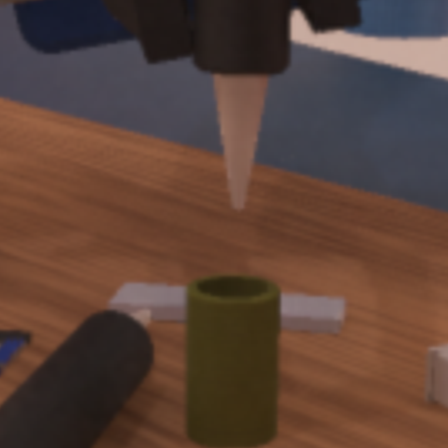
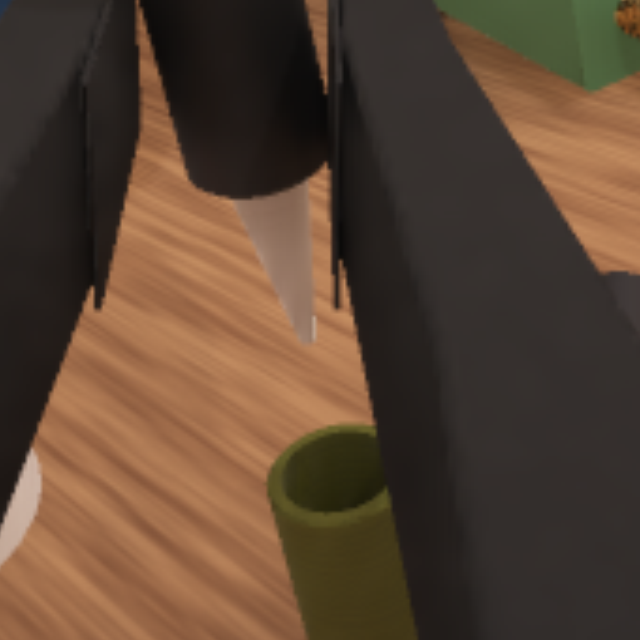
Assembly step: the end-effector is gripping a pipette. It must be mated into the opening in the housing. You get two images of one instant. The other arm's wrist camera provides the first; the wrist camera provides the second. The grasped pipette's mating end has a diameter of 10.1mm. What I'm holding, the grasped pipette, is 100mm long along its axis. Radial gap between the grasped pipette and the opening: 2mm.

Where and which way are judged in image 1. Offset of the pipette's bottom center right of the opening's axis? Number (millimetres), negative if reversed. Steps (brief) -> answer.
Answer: Bottom at [238, 208], opening at [233, 287]
Gap along the axis ≈ 16.1 mm
Pushed straight in, it lands at [236, 294]
Its miss has a component of 3.3 px right
Scale that way ≈ 5.41 px/mm
Offset = 3.3 / 5.41 = 0.6 mm
Answer: 0.6

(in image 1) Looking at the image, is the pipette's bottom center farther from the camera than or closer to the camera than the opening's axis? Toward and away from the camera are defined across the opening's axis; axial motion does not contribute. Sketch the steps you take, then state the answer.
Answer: Image 1: bottom at [238, 208], opening at [233, 287]
Image 2: bottom at [307, 339], opening at [338, 470]
Let g be the gap along the axis, d the offset away from image 1's camera, and s the offset to the right in image 1
s ≈ 0.6 mm
In image 1 it looks 14.1 mm out along the axis: 0.96 g + 0.29 d = 14.1
In image 2 it looks 15.2 mm out along the axis: 0.77 g - 0.63 d + 0.12 s = 15.2
Solving: g = 16.0 mm, d = -4.4 mm
Answer: Closer

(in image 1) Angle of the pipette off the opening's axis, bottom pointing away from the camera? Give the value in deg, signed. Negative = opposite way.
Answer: 0
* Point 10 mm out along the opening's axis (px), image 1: [234, 234]
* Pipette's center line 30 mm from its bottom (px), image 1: [241, 37]
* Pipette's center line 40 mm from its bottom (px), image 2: [231, 38]
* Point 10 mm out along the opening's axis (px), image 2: [321, 404]
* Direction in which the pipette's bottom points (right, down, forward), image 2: [0.21, 0.89, 0.41]
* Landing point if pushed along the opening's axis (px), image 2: [334, 446]
